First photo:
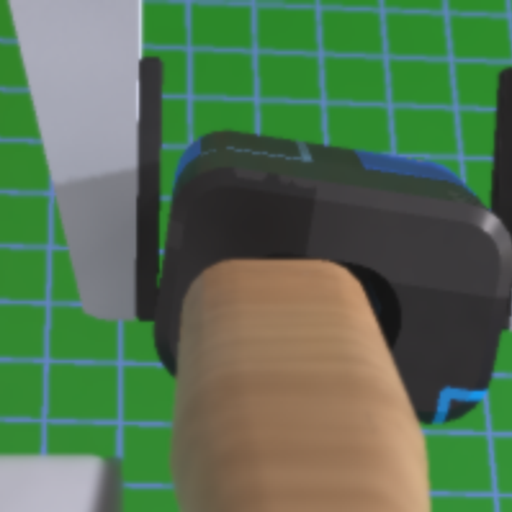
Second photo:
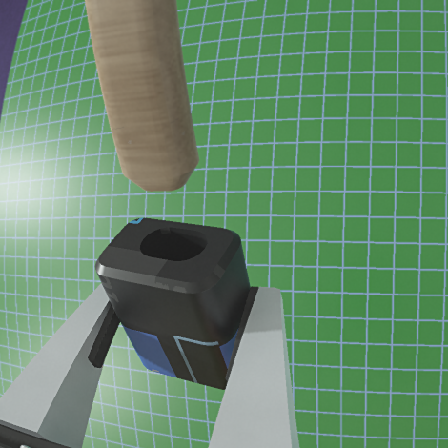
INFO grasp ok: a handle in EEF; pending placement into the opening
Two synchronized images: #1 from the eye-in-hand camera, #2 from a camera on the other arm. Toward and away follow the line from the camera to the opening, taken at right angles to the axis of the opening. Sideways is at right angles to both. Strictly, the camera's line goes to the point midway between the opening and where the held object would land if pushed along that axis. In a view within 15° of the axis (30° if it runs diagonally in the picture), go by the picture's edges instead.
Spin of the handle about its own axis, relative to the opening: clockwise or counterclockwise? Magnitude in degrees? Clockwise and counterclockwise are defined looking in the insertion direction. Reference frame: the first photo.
8.5 degrees counterclockwise
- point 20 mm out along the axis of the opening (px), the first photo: [325, 358]
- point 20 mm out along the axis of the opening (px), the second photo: [151, 165]
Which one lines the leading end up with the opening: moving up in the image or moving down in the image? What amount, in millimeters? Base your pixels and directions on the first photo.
4 mm down
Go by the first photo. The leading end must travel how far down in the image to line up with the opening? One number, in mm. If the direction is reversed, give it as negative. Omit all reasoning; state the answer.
4
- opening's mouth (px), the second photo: [172, 243]
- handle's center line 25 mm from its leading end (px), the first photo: [283, 370]
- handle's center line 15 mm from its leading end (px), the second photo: [148, 111]
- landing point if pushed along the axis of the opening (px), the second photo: [184, 255]
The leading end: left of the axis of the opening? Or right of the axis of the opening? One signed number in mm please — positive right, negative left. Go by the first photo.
-4
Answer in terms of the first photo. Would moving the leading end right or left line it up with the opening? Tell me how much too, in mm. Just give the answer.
4 mm right
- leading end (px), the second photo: [164, 183]
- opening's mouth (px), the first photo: [313, 315]
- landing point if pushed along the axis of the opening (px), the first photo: [268, 273]
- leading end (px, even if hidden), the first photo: [274, 308]
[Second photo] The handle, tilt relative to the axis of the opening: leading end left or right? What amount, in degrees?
0.0 degrees
